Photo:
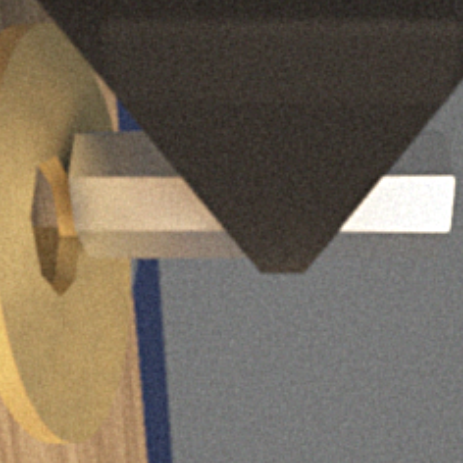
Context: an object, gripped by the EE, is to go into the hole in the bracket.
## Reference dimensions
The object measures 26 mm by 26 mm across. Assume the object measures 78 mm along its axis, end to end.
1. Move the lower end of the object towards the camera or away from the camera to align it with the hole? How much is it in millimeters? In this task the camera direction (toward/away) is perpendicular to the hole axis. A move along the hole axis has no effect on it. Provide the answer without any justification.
12.8 mm towards
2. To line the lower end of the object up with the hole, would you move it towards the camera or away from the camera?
Towards
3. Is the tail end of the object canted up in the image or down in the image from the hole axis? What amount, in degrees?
0°
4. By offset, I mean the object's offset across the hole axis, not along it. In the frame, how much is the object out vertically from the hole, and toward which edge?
6.7 mm, toward the top edge
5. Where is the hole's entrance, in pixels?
(58, 227)
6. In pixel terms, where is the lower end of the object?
(89, 194)
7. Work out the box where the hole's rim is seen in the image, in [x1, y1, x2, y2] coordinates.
[31, 157, 80, 294]
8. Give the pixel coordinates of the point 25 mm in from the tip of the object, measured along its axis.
(201, 194)
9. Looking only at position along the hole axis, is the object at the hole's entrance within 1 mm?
No
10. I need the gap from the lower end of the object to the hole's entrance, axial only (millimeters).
3.1
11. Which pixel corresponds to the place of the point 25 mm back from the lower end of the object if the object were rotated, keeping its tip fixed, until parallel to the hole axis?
(201, 193)
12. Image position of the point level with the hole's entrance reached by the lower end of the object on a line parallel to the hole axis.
(75, 194)
